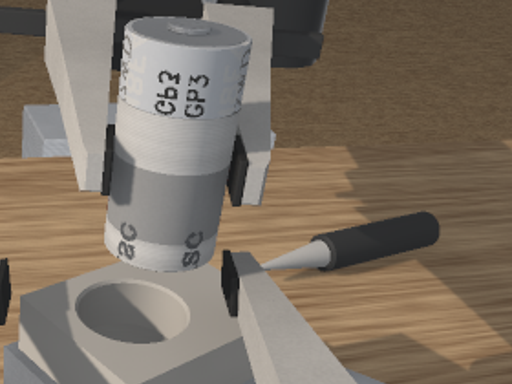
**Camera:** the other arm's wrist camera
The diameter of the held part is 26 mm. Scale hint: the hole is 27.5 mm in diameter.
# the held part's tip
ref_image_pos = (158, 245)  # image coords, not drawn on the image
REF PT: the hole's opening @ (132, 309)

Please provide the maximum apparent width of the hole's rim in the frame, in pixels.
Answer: 110
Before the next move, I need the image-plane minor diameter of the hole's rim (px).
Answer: 60
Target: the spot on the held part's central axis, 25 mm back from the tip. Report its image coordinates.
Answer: (172, 145)
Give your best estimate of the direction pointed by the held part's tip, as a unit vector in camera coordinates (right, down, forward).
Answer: [-0.08, 0.86, 0.50]
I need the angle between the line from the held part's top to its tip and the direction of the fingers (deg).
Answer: 90
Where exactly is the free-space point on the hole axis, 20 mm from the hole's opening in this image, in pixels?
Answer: (141, 239)
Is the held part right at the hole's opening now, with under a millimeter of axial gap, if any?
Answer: No
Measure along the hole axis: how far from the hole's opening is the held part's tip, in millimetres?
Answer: 19.9 mm
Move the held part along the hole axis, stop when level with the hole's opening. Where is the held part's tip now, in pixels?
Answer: (149, 314)
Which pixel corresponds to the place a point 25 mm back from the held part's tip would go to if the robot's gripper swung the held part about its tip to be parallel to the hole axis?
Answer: (172, 145)
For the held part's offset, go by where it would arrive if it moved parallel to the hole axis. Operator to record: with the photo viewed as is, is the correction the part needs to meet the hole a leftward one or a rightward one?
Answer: Leftward
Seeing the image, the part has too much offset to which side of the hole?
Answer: The right
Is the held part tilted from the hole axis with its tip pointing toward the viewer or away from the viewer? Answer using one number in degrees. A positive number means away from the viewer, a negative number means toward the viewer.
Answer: 0
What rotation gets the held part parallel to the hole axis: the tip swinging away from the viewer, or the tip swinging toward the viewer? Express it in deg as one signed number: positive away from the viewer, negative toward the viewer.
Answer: 0
